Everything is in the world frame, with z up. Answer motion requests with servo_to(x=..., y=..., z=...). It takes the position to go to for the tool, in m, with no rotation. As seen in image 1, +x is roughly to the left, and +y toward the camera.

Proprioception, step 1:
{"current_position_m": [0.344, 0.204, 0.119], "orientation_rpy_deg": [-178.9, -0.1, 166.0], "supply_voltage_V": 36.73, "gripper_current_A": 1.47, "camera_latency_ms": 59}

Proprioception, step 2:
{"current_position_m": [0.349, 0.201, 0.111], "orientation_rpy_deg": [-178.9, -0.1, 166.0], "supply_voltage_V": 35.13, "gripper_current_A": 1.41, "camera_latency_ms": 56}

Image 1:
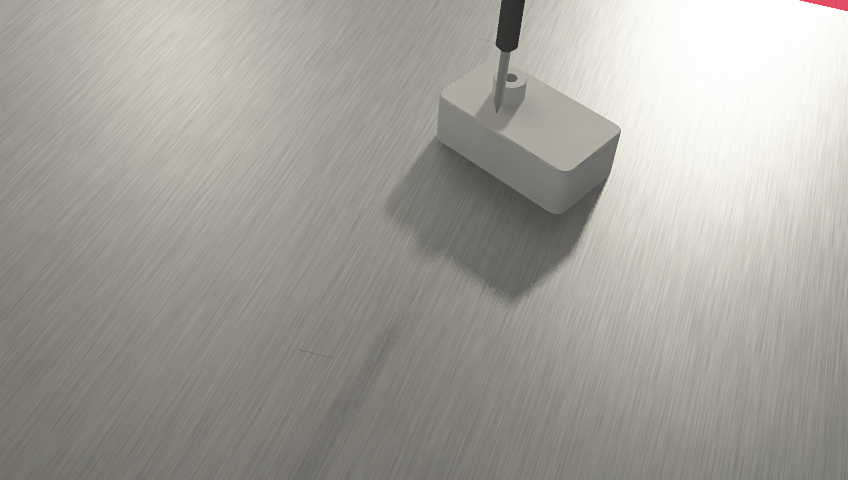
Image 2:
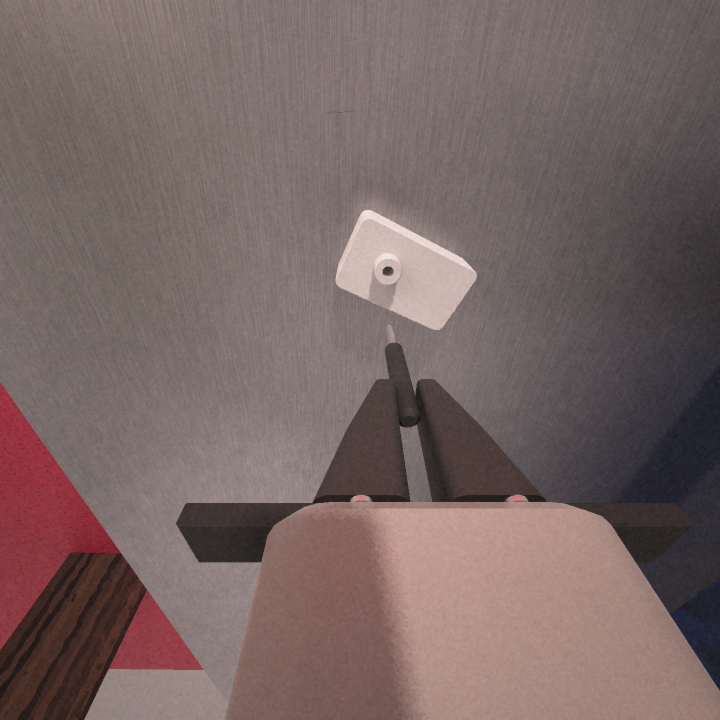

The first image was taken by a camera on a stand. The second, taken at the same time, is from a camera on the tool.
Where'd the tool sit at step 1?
[0.344, 0.204, 0.119]
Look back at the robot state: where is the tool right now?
[0.349, 0.201, 0.111]
